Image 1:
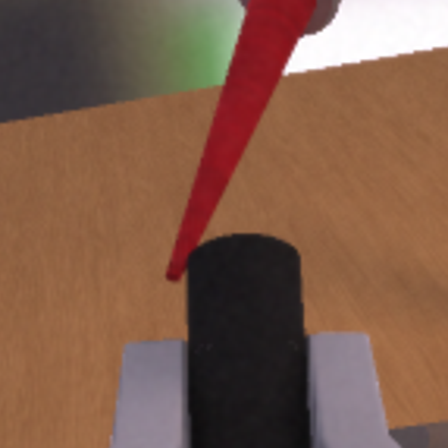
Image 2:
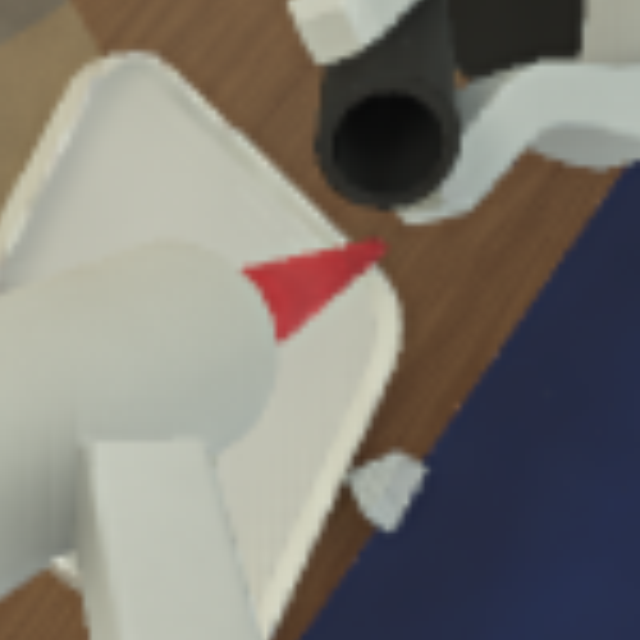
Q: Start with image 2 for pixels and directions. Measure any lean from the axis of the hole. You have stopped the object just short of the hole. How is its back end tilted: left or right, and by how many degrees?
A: Left, 16°

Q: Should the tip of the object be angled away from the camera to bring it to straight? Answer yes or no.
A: no

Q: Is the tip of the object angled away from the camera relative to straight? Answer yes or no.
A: yes

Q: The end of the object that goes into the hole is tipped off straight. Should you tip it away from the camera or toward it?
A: toward

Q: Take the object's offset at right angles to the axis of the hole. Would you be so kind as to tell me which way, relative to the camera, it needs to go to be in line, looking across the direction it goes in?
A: Toward the camera

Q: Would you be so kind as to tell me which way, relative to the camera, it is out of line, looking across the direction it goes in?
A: Away from the camera
